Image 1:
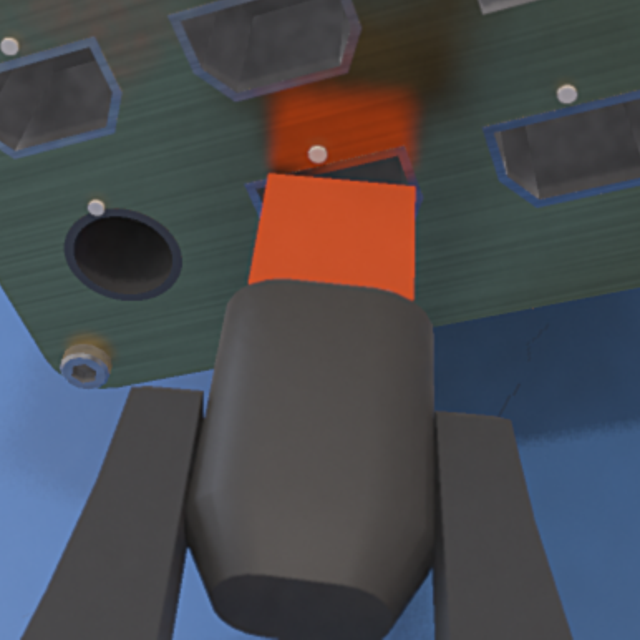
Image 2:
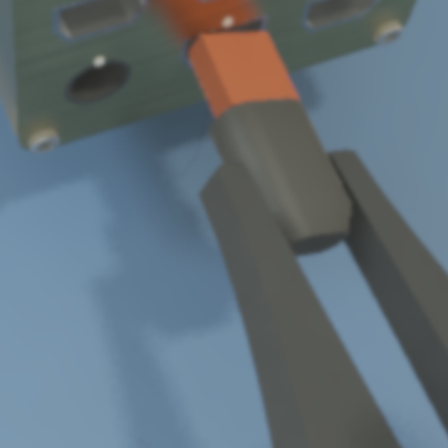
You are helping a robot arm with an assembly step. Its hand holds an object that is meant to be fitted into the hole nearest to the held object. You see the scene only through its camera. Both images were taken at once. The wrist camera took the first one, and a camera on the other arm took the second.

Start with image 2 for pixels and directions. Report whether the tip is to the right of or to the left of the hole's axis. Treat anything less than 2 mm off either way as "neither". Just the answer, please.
neither

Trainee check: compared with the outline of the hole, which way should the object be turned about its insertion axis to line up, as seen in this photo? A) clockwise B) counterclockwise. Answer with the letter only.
B

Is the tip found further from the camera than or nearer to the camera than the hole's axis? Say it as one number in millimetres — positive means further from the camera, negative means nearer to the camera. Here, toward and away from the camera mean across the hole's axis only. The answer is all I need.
0.1

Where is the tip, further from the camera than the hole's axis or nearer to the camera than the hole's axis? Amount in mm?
further, 0.1 mm

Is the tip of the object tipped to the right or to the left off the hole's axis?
right

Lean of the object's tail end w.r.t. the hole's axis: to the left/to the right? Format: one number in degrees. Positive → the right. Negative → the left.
-3

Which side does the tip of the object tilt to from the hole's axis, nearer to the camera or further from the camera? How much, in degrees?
nearer, 1°
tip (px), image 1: (339, 210)
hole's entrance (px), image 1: (339, 206)
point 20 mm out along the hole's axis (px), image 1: (332, 328)
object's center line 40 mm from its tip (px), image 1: (310, 515)
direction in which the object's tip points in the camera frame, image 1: [0.13, -0.54, 0.83]
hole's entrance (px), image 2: (222, 43)
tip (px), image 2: (223, 46)
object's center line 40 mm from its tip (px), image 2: (296, 207)
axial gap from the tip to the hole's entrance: 0.5 mm
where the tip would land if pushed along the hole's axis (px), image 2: (222, 44)
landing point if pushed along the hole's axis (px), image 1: (339, 207)
